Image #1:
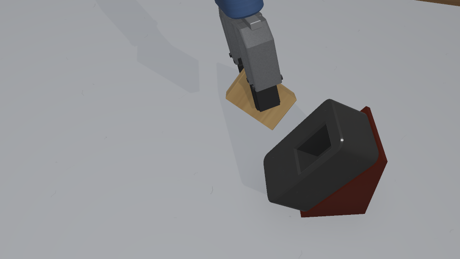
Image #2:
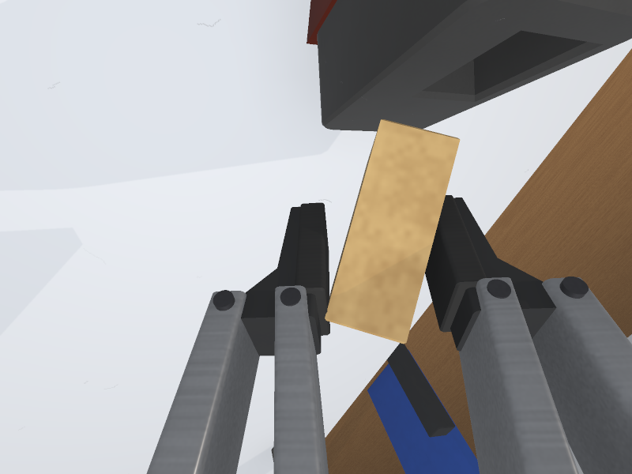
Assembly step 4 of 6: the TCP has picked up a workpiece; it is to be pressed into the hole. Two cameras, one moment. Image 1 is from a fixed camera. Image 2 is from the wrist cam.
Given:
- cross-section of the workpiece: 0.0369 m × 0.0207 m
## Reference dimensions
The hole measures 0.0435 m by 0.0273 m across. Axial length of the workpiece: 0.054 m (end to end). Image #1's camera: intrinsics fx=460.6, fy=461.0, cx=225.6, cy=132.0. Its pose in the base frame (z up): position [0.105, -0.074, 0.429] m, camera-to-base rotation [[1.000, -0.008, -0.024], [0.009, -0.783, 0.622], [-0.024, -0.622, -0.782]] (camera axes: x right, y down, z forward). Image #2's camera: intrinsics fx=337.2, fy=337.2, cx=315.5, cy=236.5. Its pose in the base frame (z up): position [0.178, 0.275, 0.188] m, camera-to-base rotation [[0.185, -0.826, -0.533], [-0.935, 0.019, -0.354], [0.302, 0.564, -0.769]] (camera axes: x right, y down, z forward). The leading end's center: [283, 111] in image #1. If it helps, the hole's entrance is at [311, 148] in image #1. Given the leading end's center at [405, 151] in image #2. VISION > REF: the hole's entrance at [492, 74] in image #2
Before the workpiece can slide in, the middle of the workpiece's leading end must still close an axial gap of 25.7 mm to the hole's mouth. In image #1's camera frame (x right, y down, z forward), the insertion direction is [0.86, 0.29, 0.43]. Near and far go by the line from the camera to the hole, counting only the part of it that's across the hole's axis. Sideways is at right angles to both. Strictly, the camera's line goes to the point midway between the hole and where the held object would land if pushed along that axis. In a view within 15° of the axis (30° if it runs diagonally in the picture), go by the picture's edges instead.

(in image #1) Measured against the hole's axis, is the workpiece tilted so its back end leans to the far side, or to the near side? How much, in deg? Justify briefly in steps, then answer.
If it were straight, the workpiece would be seen about 59° from end-on
It's seen about 75° from end-on
Its back end leans 75 - 59 = 16° to the far side, so its leading end points to the near side
Answer: 16° to the far side
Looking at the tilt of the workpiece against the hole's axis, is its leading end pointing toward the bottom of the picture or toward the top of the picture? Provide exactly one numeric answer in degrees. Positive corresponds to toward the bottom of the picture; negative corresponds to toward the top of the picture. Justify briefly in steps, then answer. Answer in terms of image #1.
Leading end at [283, 111]
50 mm back along its center line: [240, 81]
If it were straight, that would be at [238, 94]
The difference has a component of 13.2 px toward the top of the picture
At about 1.11 px/mm, that's 13.2 / 1.11 = 11.9 mm
Its back end leans asin(11.9 / 50) = 14° that way, so its leading end points toward the bottom of the picture
Answer: 14
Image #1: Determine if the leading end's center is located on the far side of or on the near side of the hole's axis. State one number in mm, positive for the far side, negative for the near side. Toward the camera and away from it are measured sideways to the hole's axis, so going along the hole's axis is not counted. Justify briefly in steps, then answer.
Image #1: leading end at [283, 111], hole at [311, 148]
Image #2: leading end at [405, 151], hole at [492, 74]
Let g be the gap along the axis, d the offset away from image #1's camera, and s the offset downward in image #1
s ≈ -22.6 mm
In image #1 it looks 35.7 mm out along the axis: 0.81 g + 0.59 d + 0.02 s = 35.7
In image #2 it looks -24.3 mm across the axis (right is positive): -1.0 d - 0.08 s = -24.3
Solving: g = 25.6 mm, d = 26.1 mm
Answer: 26.1
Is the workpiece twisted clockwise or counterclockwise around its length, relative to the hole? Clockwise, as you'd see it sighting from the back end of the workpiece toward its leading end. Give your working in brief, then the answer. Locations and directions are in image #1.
Across its leading end, its midline runs from [272, 126] to [295, 96]
Matched to the hole, that would run from [272, 122] to [295, 100]
So it's rolled about 23° counterclockwise
Answer: counterclockwise
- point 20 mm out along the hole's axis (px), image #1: [294, 142]
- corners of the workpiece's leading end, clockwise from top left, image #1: [294, 93], [296, 100], [272, 129], [271, 122]
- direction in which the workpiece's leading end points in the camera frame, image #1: [0.82, 0.54, 0.19]
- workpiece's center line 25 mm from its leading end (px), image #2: [384, 228]
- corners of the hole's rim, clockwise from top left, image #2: [418, 95], [519, 35], [590, 47], [474, 100]
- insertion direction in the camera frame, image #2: [-0.05, -1.00, -0.05]
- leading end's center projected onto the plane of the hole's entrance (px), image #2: [402, 66]
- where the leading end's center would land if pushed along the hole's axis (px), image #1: [305, 119]
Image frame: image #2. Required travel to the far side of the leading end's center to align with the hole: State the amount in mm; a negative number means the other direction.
21.9
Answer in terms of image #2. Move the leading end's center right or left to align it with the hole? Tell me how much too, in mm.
26.6 mm right
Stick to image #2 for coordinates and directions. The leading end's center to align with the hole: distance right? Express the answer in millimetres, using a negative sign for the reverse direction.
26.6
